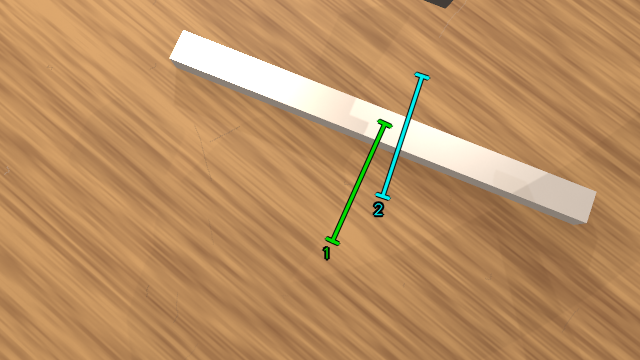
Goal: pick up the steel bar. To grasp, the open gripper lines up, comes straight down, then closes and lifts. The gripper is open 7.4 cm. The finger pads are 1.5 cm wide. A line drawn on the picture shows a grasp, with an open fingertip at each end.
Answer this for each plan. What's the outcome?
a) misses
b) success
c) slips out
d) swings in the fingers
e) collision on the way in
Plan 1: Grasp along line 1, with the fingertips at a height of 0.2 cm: e
